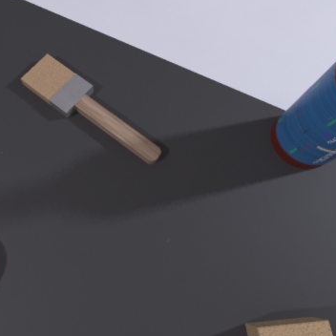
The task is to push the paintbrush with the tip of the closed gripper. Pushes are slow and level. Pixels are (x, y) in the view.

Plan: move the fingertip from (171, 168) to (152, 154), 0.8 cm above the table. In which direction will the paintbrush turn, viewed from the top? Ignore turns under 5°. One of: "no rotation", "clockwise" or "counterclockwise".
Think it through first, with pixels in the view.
In the view, it goes mostly left.
The center of mass is at (81, 102).
The push's line passes through the center of mass.
Pushing left, through the center of mass, slides it with almost no turn.
Answer: no rotation
